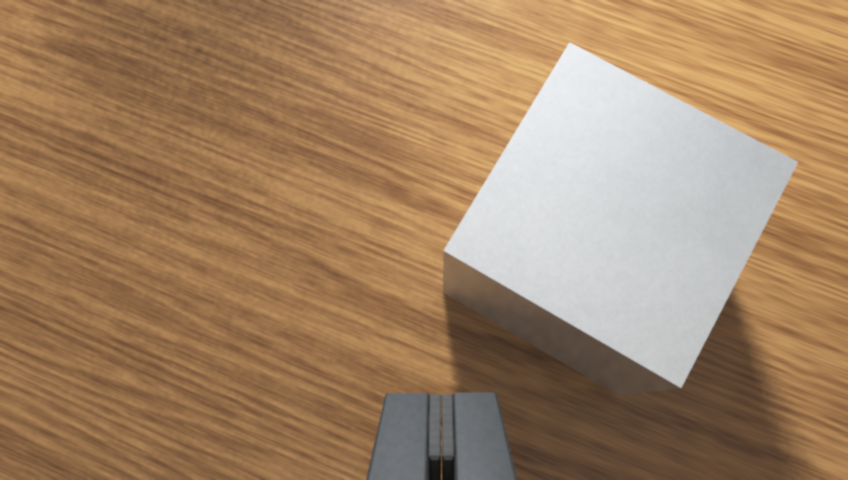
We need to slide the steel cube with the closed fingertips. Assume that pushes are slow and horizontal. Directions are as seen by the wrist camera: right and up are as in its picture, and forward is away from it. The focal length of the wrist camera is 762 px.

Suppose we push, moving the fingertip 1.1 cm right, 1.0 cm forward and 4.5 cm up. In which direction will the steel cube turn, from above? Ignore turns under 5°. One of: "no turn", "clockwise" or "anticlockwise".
clockwise

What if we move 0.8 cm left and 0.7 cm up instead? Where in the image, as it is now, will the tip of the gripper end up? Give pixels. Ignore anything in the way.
(402, 404)

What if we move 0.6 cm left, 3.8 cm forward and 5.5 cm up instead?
(414, 175)

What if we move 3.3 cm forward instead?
(438, 403)

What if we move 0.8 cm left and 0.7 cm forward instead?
(400, 430)

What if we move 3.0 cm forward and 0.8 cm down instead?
(438, 438)

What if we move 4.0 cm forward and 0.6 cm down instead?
(437, 421)

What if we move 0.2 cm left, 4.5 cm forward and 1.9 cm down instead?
(428, 466)
